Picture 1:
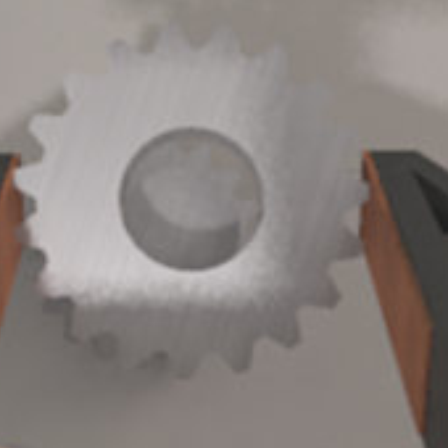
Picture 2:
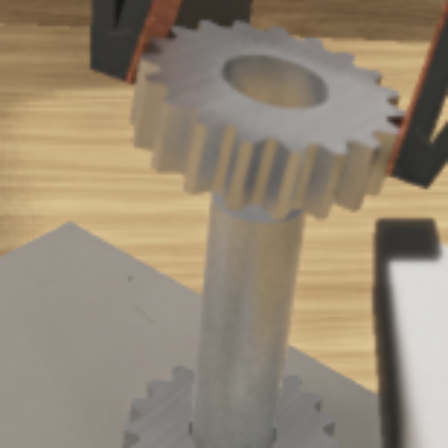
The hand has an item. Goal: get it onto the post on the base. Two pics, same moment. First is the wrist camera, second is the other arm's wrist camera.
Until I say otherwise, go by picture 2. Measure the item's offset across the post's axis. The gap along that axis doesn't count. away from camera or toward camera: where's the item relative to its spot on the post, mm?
toward camera, 1.7 mm

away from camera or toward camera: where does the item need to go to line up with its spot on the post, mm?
away from camera, 1.7 mm

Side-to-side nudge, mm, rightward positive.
0.8 mm

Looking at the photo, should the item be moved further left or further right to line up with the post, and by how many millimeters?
Further right, 0.8 mm

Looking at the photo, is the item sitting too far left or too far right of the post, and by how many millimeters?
Too far left, 0.8 mm

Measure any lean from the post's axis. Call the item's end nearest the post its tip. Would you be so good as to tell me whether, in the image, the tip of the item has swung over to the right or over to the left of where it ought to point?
It has swung 7° over to the left.

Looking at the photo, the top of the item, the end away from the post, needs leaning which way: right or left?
left
